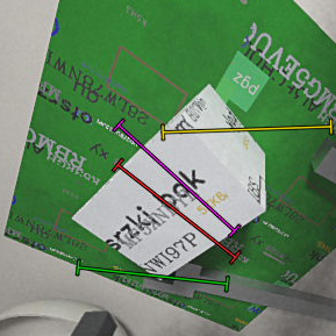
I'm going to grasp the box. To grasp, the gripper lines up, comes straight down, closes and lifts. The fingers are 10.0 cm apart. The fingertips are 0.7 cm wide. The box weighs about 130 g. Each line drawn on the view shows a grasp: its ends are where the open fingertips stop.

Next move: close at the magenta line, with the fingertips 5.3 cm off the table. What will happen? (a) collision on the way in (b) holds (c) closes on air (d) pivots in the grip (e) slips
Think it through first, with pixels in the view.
Open fingertips: (118, 125) and (234, 230)
Way in: clear.
The fingers overlap it by 3.6 cm from their tips.
Width at the pads: 6.4 cm
Once gripped, the pads press on it head-on.
Weight: about 130 g
Center of mass: (185, 180), 0.3 cm horizontally from the middle of where it's gripped
The pads can hold that.
Answer: b
